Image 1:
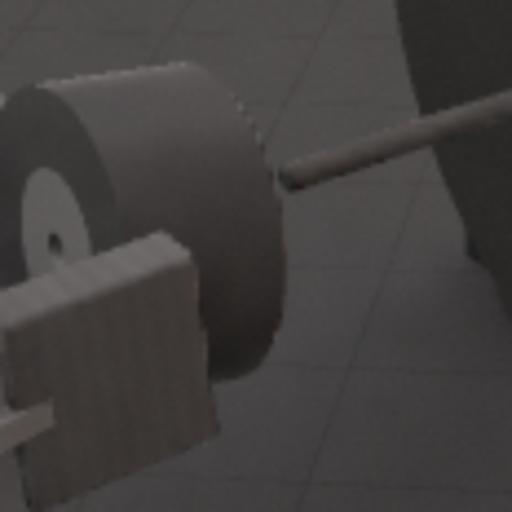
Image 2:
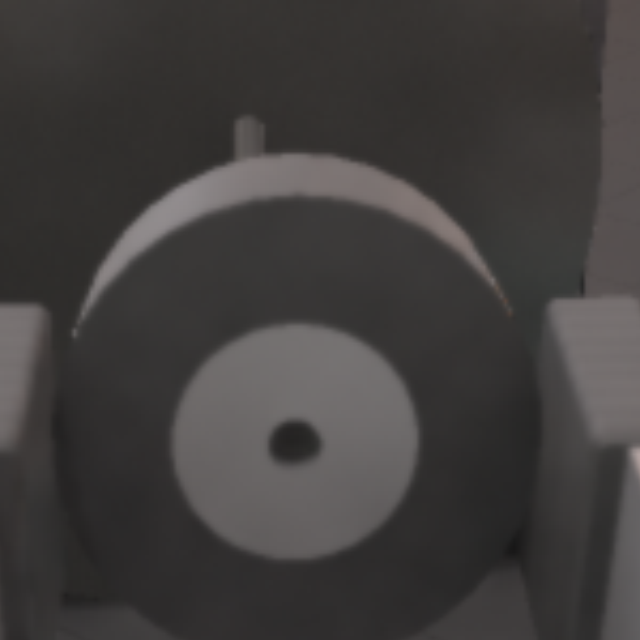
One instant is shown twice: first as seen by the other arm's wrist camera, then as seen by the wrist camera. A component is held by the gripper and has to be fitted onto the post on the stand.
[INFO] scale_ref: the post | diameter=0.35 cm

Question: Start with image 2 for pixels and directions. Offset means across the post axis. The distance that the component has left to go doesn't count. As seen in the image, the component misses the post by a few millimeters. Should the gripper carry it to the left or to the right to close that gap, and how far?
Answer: To the left, 3.6 mm
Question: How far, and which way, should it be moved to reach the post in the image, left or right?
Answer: 3.6 mm left
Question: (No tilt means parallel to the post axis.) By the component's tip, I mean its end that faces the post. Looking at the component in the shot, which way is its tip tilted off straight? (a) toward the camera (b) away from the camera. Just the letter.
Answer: b
